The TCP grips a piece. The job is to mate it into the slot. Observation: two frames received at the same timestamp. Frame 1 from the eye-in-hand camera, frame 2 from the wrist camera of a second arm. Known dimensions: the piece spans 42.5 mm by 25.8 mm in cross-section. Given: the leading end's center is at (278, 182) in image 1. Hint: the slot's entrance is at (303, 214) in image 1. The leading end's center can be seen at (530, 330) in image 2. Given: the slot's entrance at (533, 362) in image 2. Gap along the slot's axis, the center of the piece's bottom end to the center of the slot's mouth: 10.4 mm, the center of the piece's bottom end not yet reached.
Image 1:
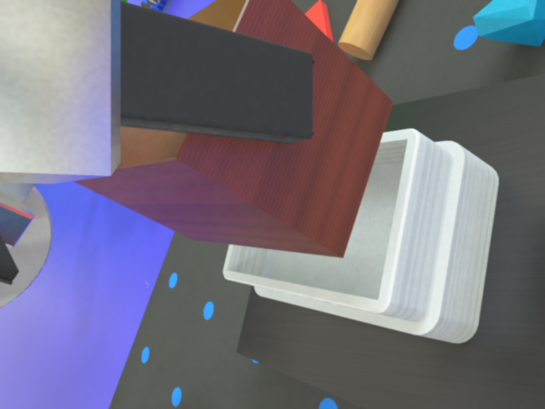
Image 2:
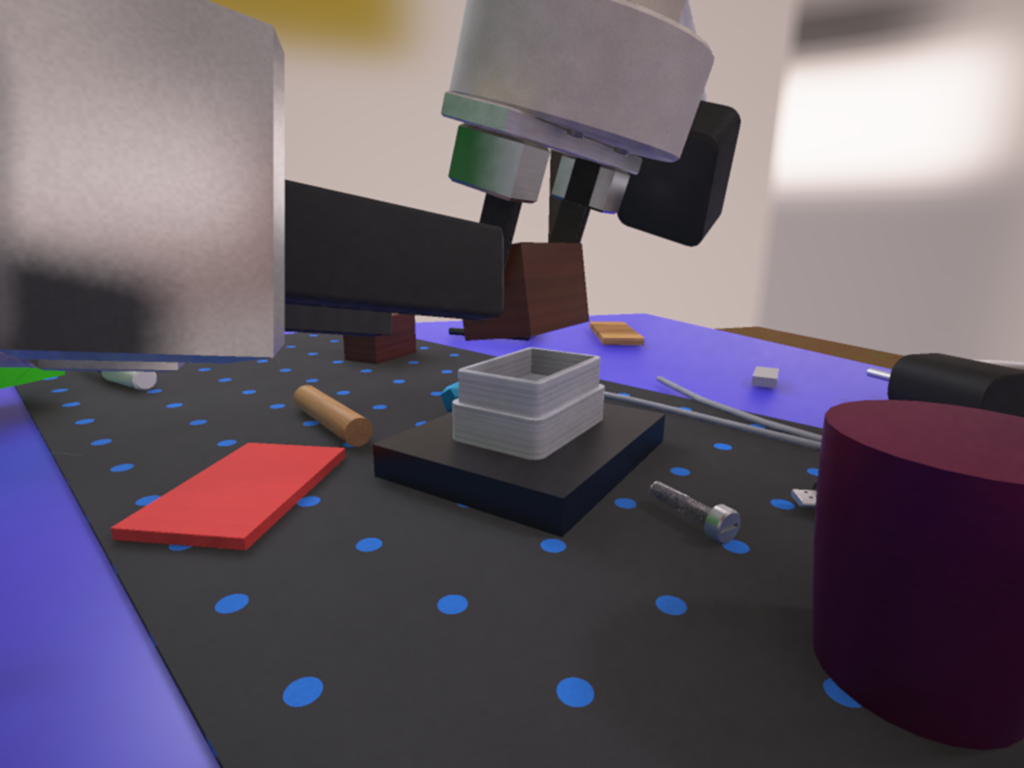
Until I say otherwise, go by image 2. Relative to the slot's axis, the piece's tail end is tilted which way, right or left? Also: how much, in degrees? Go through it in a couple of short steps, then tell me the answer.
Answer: Leading end at (530, 330)
20 mm back along its center line: (524, 273)
If it were straight, that would be at (531, 273)
The difference has a component of 7.7 px left
At about 2.91 px/mm, that's 7.7 / 2.91 = 2.6 mm
Its tail end leans asin(2.6 / 20) = 7° that way, so its leading end points right
So: left, 7 deg

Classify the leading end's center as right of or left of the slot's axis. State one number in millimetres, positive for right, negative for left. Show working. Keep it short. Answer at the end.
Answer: Leading end at (530, 330), slot at (533, 362)
Gap along the axis ≈ 10.4 mm
Pushed straight in, it lands at (530, 359)
Its miss has a component of 3.3 px left
Scale that way ≈ 2.84 px/mm
Offset = 3.3 / 2.84 = 1.2 mm
So: -1.2

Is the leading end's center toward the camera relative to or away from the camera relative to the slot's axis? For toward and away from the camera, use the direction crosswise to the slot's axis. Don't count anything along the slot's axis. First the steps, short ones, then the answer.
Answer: Image 2: leading end at (530, 330), slot at (533, 362)
Image 1: leading end at (278, 182), slot at (303, 214)
Let g be the gap along the axis, d the offset away from image 2's camera, and s the offset to the right in image 2
s ≈ -1.2 mm
In image 2 it looks 11.1 mm out along the axis: 0.98 g + 0.22 d = 11.1
In image 1 it looks -4.0 mm across the axis (down is positive): -0.68 d + 0.73 s = -4.0
Solving: g = 10.3 mm, d = 4.6 mm
So: away

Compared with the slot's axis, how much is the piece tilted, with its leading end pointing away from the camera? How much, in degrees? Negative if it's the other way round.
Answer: -5

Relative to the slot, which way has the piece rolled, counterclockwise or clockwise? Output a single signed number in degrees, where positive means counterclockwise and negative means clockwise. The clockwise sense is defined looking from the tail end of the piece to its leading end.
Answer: 0
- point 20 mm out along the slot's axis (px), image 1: (221, 183)
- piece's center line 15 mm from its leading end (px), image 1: (214, 140)
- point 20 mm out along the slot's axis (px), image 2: (534, 305)
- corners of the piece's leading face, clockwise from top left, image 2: (465, 341), (530, 326), (589, 321), (531, 336)
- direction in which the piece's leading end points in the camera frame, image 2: [0.12, 0.98, 0.17]
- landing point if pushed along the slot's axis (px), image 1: (318, 198)

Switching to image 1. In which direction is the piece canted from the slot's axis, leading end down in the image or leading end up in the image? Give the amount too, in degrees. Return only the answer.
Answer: down, 9 deg

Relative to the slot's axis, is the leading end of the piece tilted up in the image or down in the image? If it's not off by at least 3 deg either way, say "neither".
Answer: down
